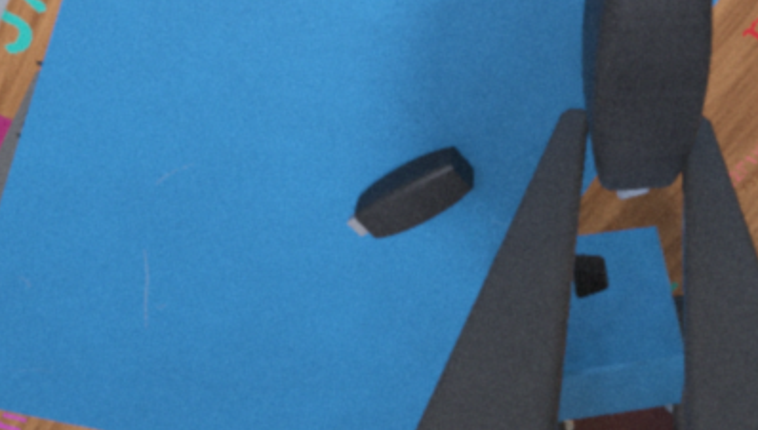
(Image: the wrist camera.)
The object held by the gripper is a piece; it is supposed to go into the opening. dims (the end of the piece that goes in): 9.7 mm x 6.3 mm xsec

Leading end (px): (630, 178)
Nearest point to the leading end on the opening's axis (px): (589, 184)

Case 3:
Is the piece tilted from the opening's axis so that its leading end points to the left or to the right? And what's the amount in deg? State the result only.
Left, 2 deg
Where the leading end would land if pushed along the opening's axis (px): (626, 267)
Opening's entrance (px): (589, 274)

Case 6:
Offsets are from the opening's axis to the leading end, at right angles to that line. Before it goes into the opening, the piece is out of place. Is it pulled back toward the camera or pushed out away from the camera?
Pushed out

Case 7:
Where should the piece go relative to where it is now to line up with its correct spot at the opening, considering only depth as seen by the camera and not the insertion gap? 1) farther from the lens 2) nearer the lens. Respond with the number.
2
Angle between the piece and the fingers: 91 deg
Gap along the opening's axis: 29.8 mm

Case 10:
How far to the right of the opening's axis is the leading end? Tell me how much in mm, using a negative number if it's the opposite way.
+7.7
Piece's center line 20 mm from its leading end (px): (638, 102)
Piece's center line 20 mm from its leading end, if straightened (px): (633, 104)
